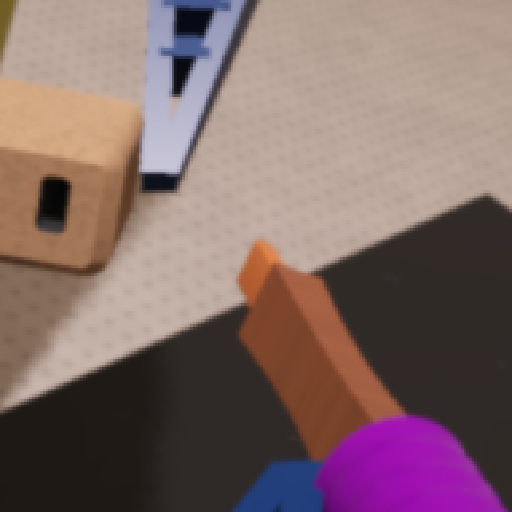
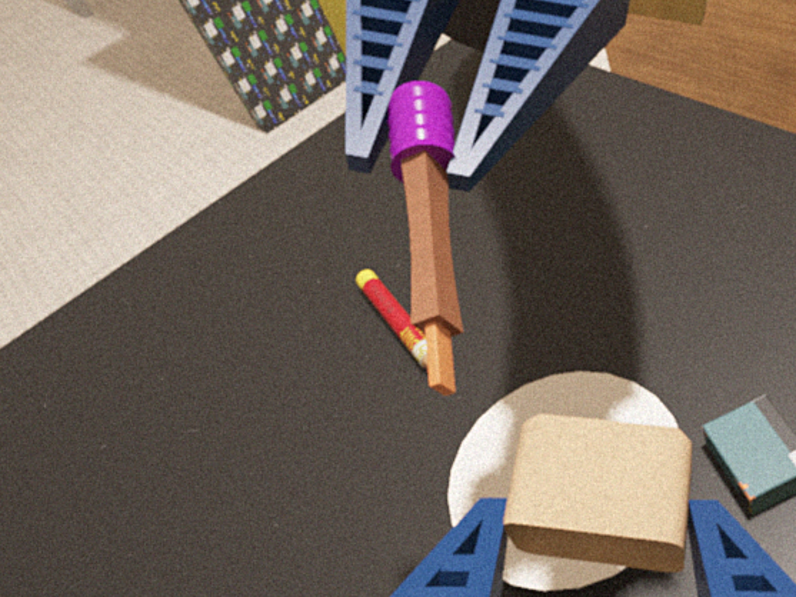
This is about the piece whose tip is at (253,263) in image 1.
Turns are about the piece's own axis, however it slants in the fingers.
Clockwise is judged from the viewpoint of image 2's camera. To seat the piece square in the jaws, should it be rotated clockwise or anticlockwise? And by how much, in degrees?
28 degrees clockwise
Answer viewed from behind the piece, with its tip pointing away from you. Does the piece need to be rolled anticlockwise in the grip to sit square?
Yes
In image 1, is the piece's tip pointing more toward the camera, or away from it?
Away
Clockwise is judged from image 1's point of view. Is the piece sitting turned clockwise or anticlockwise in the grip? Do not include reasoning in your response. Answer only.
Clockwise
